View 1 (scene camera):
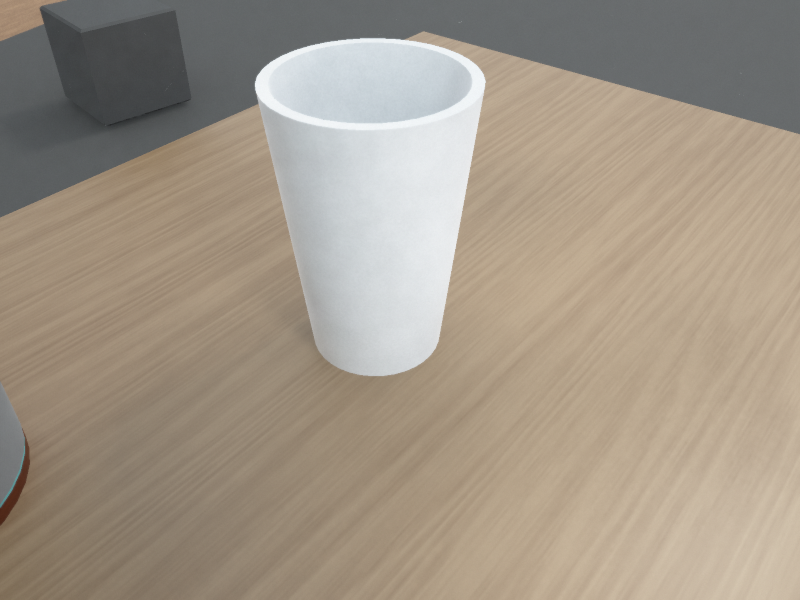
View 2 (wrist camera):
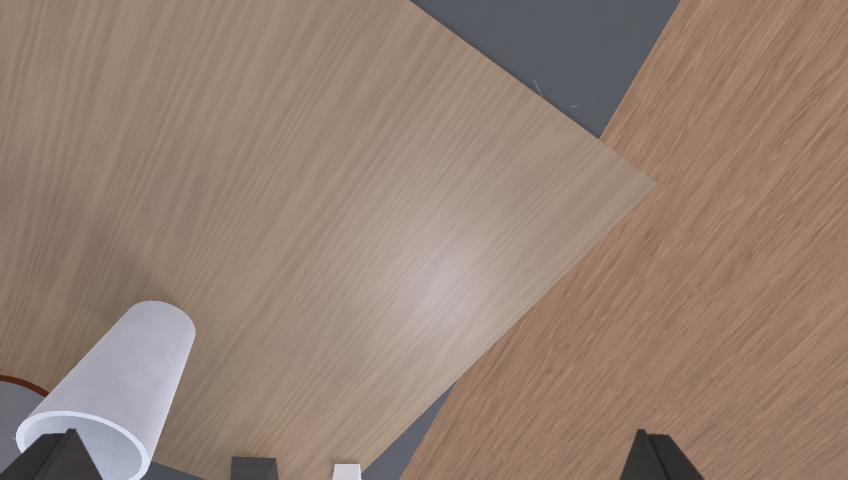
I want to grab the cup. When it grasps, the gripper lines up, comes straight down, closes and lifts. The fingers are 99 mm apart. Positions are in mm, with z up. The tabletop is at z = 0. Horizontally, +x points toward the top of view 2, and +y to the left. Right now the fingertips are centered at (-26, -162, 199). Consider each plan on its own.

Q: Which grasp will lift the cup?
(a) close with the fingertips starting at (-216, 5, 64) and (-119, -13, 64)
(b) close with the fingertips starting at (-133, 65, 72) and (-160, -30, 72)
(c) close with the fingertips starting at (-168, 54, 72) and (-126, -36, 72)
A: (a)

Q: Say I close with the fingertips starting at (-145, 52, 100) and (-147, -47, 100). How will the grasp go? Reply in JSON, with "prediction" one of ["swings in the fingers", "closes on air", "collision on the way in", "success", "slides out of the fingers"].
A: {"prediction": "closes on air"}

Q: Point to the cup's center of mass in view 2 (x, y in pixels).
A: (128, 379)

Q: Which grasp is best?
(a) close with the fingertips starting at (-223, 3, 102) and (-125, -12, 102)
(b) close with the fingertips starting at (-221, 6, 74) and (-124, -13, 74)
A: (b)

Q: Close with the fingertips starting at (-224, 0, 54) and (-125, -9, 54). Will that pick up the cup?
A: Yes

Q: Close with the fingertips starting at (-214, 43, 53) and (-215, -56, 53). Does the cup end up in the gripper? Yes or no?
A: No
